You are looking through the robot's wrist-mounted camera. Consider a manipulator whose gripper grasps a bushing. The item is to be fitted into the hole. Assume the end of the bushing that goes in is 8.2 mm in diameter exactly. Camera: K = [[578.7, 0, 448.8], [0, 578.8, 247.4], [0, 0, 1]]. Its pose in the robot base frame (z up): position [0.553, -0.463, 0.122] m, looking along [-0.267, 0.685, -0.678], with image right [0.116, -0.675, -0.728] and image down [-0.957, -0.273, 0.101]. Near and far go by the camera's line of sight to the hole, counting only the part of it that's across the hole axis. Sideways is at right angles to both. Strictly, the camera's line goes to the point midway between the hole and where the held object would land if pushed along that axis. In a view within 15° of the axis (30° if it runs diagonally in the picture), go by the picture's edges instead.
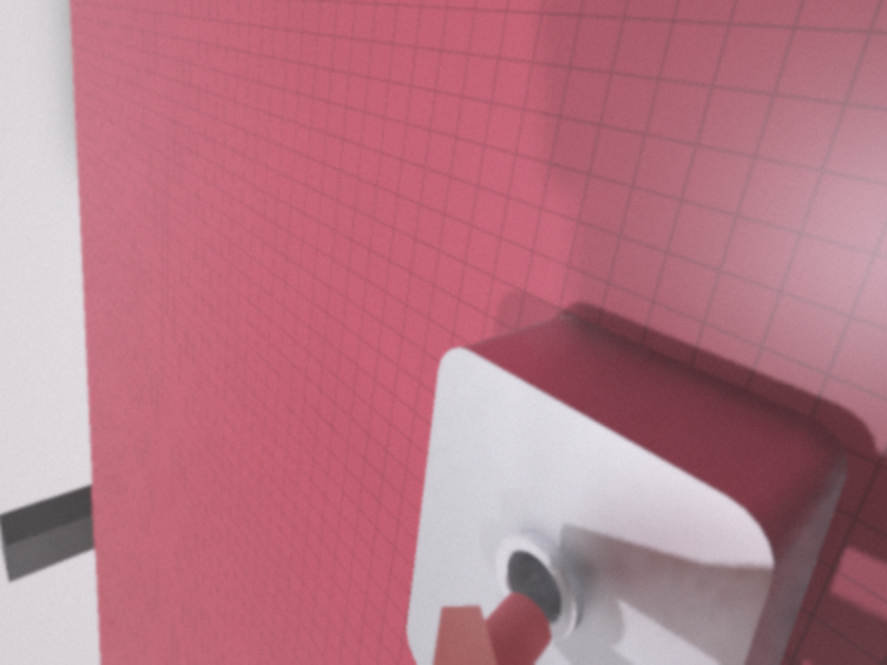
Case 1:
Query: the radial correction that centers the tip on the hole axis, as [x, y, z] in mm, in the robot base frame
[-0.7, 3.6, 0.0]

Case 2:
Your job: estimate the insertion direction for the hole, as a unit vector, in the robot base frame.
[0.00, 0.00, -1.00]

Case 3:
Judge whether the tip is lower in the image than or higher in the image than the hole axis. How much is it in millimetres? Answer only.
lower, 2.9 mm

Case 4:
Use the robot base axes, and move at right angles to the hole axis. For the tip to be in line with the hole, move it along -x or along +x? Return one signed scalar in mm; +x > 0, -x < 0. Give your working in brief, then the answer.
Move down in the image ≈ -2.9 mm, along [-0.45, -0.89, 0.00]
Move farther from the camera ≈ 2.2 mm, along [-0.89, 0.45, 0.00]
x: -2.9 × -0.45 + 2.2 × -0.89 = -0.7 mm
So: -0.7

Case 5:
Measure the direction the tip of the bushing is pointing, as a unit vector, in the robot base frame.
[0.06, 0.13, -0.99]

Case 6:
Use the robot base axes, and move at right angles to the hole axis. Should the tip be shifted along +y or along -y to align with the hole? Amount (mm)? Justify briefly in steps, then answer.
Move down in the image ≈ -2.9 mm, along [-0.45, -0.89, 0.00]
Move farther from the camera ≈ 2.2 mm, along [-0.89, 0.45, 0.00]
y: -2.9 × -0.89 + 2.2 × 0.45 = 3.6 mm
So: +y, 3.6 mm

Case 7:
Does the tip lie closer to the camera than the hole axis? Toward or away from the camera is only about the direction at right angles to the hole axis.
yes

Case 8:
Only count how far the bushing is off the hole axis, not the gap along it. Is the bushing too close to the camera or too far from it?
Too close
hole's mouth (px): [531, 587]
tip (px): [526, 620]
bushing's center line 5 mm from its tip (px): [506, 645]
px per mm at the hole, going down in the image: 7.4
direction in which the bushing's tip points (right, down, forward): [0.64, -0.19, 0.74]
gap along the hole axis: 5.7 mm
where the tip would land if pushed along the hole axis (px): [550, 600]
